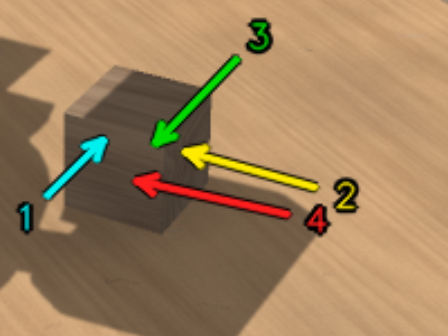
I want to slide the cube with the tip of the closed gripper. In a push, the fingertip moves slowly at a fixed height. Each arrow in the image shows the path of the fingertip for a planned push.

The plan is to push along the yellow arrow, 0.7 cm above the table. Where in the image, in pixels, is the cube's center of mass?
(137, 148)

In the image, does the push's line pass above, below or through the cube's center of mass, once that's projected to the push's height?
Above it

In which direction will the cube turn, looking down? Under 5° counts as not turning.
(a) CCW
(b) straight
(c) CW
a
